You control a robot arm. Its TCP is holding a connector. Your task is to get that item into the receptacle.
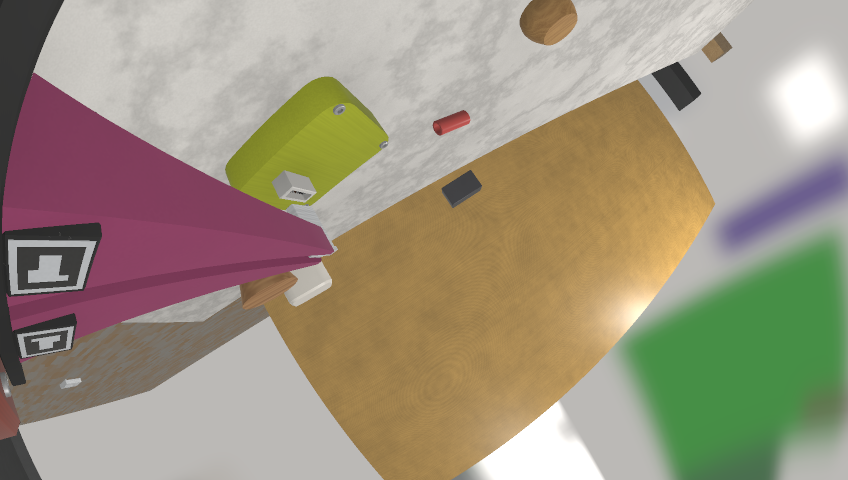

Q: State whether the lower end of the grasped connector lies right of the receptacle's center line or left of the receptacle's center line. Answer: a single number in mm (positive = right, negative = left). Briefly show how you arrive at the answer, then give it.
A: Leading end at [299, 207], receptacle at [299, 195]
Gap along the axis ≈ 7.6 mm
Pushed straight in, it lands at [292, 194]
Its miss has a component of 5.4 px left
Scale that way ≈ 2.04 px/mm
Offset = 5.4 / 2.04 = 2.6 mm
=> -2.6
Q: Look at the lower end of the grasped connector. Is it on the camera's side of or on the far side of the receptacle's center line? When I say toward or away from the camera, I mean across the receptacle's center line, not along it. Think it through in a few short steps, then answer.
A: Leading end at [299, 207], receptacle at [299, 195]
Gap along the axis ≈ 7.6 mm
Pushed straight in, it lands at [292, 194]
Its miss has a component of 3.9 px towards the camera
Scale that way ≈ 0.87 px/mm
Offset = 3.9 / 0.87 = 4.5 mm
=> camera's side
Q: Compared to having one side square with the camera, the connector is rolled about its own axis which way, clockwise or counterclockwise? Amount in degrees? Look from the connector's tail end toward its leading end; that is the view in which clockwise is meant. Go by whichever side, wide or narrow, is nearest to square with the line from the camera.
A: 29 degrees counterclockwise
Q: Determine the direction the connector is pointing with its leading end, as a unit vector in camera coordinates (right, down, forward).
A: [-0.54, -0.83, 0.12]
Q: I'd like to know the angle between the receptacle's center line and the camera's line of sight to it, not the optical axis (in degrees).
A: 65
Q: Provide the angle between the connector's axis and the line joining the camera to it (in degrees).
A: 67
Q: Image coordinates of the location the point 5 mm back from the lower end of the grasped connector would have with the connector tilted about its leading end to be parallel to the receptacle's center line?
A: [303, 216]
